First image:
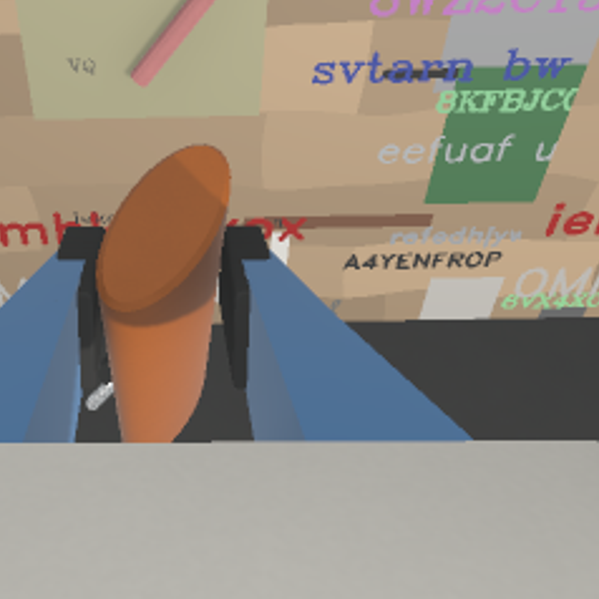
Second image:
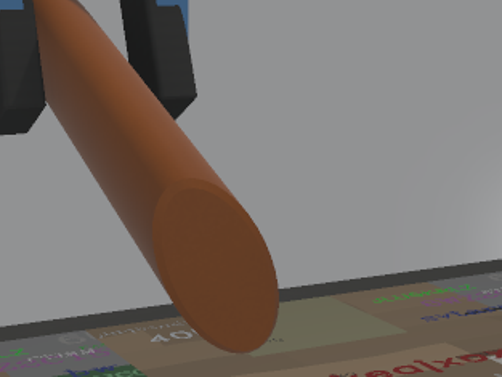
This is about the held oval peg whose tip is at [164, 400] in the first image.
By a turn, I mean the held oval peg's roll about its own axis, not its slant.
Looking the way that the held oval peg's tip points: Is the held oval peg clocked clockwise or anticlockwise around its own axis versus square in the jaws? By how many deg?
Clockwise, 29 deg
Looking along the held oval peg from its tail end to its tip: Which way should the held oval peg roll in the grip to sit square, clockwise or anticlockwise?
Anticlockwise
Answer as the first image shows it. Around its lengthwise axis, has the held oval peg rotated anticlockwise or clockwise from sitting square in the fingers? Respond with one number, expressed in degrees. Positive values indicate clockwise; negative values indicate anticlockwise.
29
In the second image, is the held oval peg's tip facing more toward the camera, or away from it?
Toward
